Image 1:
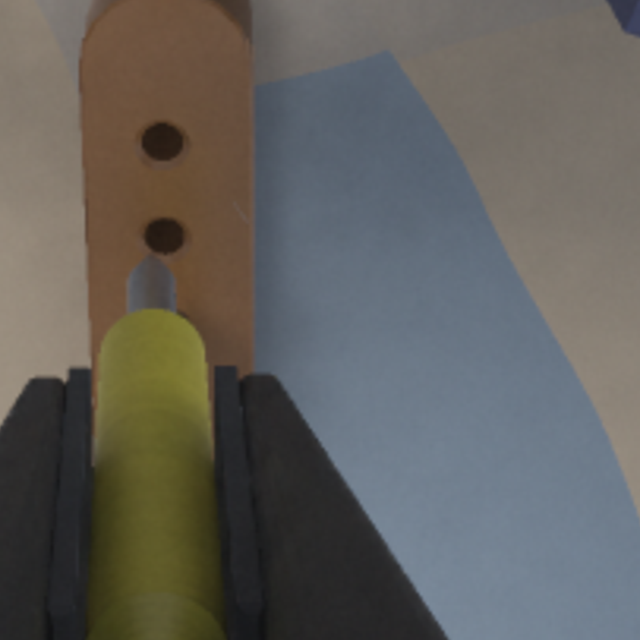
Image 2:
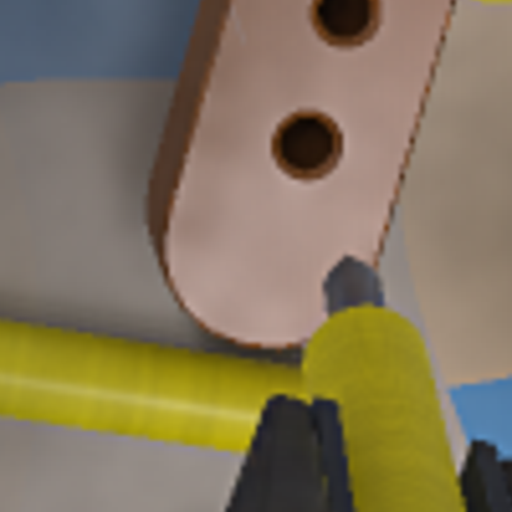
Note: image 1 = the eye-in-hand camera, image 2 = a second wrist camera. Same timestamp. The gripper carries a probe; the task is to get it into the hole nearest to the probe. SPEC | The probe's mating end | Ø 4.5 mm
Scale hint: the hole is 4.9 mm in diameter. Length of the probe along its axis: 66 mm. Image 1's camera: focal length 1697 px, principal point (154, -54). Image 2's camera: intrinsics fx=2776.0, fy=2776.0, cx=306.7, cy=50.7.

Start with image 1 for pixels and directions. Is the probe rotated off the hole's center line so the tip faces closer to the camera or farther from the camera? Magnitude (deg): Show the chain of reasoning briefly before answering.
If it were straight, the probe would be seen about 30° from end-on
It's seen about 22° from end-on
Its tail end leans 30 - 22 = 8° closer to the camera, so its tip points farther from the camera
So: Farther, 8°

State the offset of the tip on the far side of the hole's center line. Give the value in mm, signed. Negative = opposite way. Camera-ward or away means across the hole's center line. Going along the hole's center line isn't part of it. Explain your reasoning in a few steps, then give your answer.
Image 1: tip at (151, 256), hole at (162, 145)
Image 2: tip at (346, 258), hole at (307, 145)
Let g be the gap along the axis, d the offset away from image 1's camera, and s the offset to the right in image 1
s ≈ -0.1 mm
In image 1 it looks 10.8 mm out along the axis: 0.45 g + 0.89 d = 10.8
In image 2 it looks 8.9 mm out along the axis: 0.23 g - 0.52 d - 0.82 s = 8.9
Solving: g = 30.7 mm, d = -3.4 mm
So: -3.4

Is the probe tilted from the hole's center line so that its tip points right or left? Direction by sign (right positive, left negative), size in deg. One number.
-2
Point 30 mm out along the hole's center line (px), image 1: (150, 282)
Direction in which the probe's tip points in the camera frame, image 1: [-0.01, -0.21, 0.98]
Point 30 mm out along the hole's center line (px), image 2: (359, 215)
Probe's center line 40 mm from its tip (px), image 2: (384, 467)
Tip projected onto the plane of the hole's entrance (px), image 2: (294, 180)
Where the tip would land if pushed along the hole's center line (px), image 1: (163, 118)

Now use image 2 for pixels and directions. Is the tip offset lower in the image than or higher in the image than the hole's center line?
Lower
